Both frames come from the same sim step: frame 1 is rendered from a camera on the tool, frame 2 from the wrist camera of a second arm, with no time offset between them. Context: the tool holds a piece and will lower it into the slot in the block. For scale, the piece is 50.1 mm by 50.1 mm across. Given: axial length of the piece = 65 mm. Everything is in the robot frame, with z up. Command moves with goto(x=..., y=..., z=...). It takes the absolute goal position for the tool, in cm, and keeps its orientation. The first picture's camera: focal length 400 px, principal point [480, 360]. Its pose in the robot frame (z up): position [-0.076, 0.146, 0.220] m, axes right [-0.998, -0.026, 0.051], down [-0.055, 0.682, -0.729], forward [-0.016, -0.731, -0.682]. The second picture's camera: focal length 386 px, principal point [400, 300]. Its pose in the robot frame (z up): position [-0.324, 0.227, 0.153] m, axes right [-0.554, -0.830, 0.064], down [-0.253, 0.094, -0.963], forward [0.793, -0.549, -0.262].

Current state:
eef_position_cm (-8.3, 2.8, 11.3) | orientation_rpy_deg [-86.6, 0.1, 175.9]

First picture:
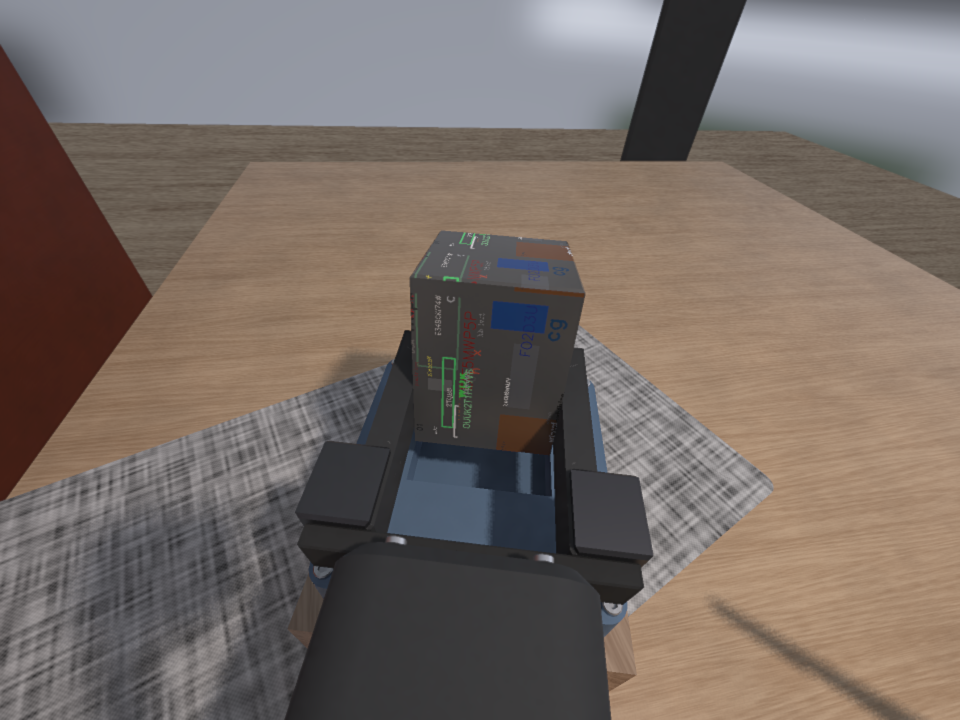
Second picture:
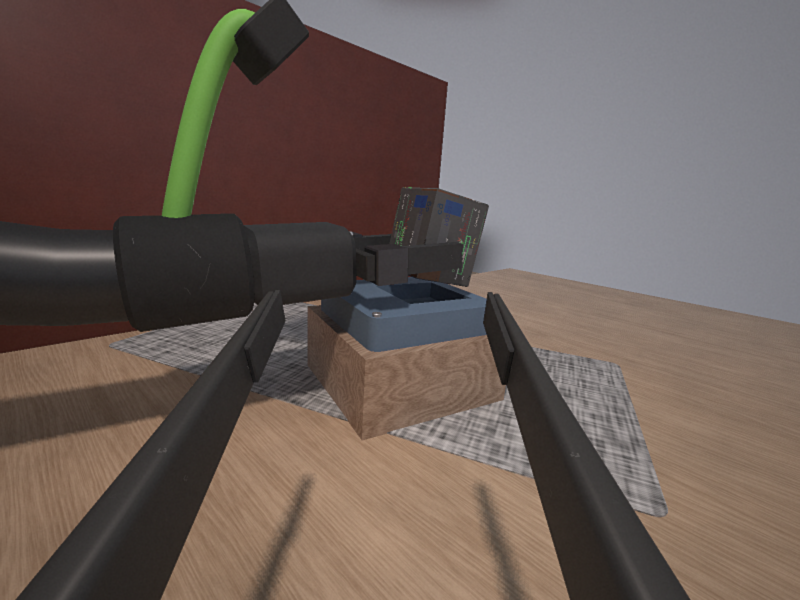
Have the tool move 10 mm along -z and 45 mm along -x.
goto(x=-12.8, y=2.8, z=10.3)
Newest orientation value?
[-86.6, 0.1, 175.9]
